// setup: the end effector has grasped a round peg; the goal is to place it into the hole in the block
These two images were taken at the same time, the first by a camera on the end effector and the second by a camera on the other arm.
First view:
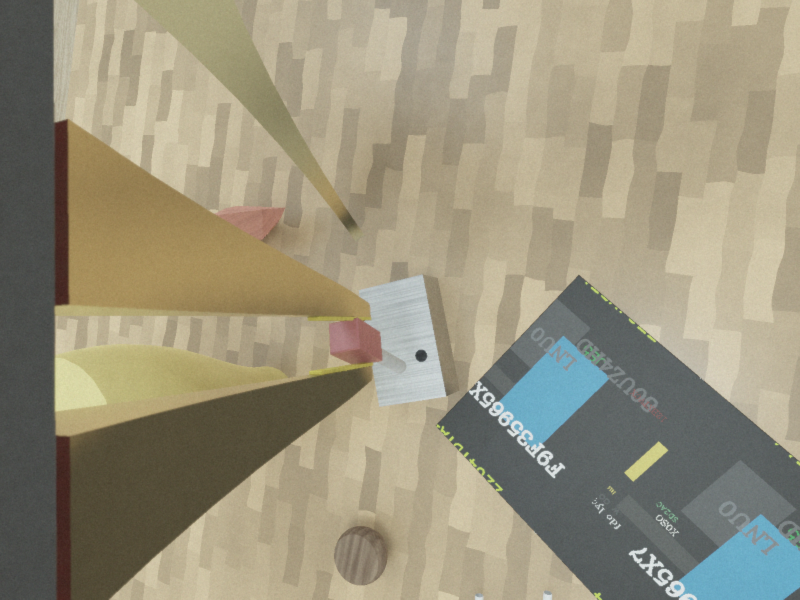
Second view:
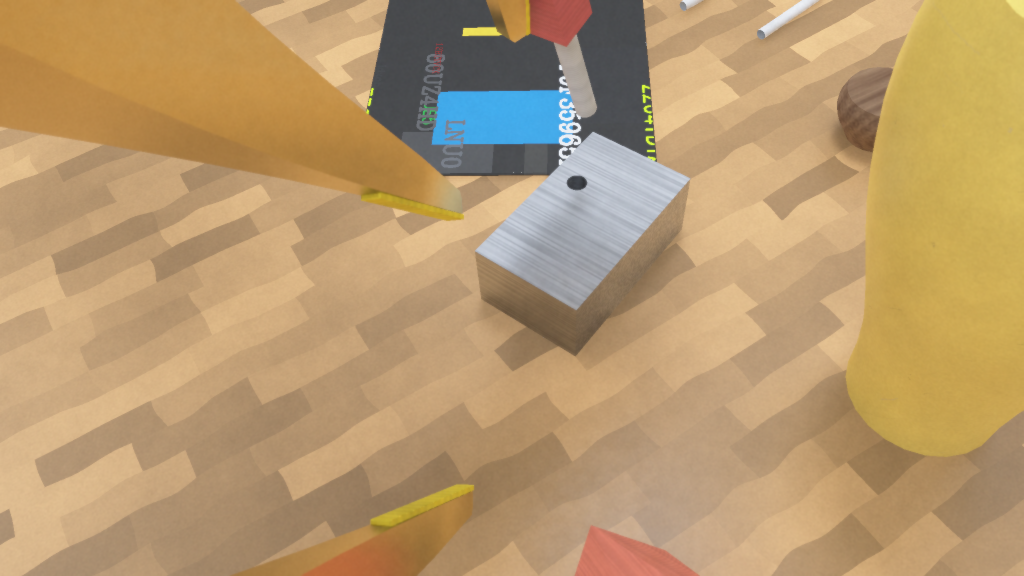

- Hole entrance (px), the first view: (421, 355)
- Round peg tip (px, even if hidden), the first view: (400, 367)
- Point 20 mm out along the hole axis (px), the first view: (405, 358)
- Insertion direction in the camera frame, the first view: [0.38, 0.03, 0.92]
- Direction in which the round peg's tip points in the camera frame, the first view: [0.36, 0.31, 0.88]
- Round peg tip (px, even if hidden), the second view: (586, 110)
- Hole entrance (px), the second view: (576, 182)
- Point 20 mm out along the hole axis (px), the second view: (577, 132)
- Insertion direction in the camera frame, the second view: [0.05, 0.59, 0.80]
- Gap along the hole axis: 26 mm
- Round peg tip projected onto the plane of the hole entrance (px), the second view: (584, 177)
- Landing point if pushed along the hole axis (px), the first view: (421, 362)
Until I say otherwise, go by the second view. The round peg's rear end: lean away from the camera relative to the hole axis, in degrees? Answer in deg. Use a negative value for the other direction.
-10.9
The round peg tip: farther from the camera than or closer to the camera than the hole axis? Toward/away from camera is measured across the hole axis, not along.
Farther
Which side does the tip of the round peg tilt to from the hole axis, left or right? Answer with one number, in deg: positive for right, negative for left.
11.6
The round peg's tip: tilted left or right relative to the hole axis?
Right
